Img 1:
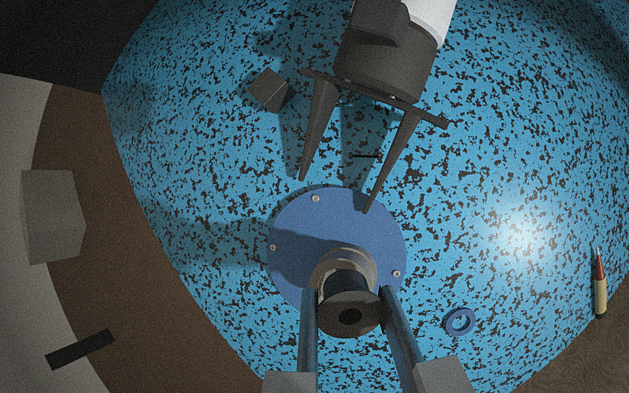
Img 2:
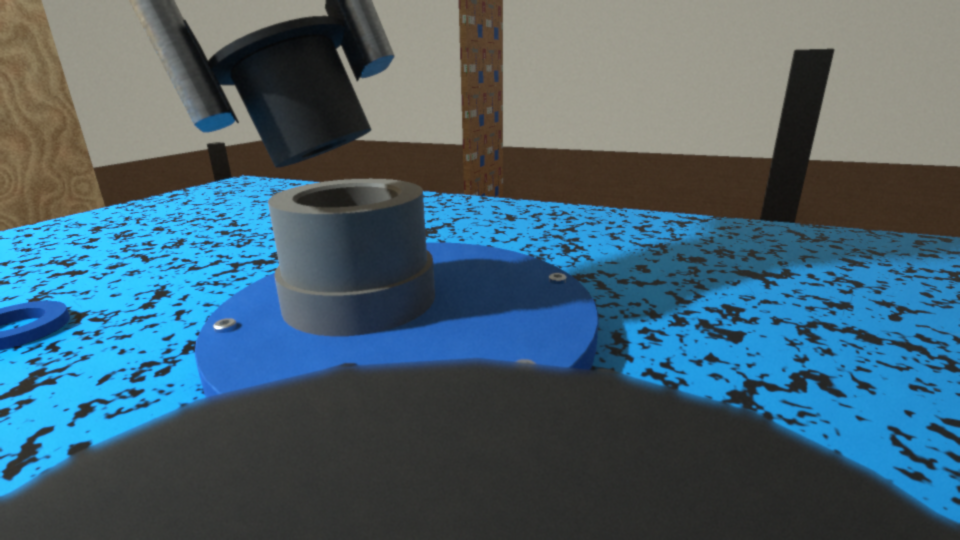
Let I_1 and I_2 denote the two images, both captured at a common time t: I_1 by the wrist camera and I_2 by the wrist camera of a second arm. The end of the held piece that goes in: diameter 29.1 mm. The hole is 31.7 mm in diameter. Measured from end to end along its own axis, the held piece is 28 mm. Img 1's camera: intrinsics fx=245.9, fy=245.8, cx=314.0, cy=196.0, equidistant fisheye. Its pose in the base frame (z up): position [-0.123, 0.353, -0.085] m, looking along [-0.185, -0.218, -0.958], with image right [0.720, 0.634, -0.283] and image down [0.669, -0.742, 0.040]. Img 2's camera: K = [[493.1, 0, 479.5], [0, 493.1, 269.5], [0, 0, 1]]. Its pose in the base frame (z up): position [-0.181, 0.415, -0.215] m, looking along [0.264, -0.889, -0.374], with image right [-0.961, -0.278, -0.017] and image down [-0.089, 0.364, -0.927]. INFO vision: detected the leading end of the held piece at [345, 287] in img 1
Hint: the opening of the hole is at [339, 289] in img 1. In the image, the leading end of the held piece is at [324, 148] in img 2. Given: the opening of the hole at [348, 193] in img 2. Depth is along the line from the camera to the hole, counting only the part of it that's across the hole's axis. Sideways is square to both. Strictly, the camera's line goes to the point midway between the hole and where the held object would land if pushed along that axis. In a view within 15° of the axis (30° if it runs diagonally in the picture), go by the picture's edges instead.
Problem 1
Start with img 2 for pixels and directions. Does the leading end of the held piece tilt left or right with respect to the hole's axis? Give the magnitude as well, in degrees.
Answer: right, 18.0°
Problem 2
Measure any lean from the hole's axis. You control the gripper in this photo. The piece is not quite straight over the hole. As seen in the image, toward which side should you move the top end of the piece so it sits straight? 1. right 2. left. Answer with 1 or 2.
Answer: 1
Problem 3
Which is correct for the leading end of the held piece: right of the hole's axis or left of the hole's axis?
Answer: left
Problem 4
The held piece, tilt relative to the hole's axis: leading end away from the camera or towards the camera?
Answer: towards
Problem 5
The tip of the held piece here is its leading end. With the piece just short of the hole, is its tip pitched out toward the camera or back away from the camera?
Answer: Out toward the camera
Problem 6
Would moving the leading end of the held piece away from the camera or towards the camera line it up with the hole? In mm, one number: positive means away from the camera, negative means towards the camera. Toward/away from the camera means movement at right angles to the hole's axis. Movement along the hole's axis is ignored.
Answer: 9.9
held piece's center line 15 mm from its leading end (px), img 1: [347, 301]
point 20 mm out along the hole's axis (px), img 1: [333, 300]
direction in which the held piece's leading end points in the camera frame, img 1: [0.00, -0.29, 0.96]
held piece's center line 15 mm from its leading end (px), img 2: [300, 97]
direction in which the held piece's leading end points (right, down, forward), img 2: [0.37, 0.90, 0.24]
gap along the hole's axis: 15.9 mm
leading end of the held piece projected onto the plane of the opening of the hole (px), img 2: [331, 202]
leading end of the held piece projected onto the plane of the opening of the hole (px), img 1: [348, 278]
